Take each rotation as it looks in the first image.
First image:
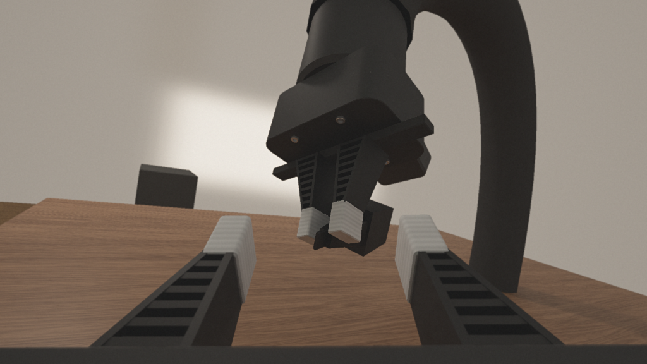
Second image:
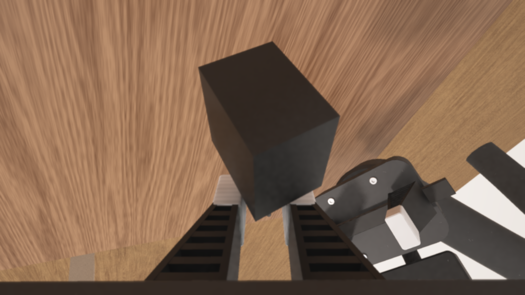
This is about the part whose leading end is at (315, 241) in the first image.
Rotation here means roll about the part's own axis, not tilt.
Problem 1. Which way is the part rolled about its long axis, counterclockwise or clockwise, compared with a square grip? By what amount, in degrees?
29 degrees clockwise
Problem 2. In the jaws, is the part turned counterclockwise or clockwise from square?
clockwise
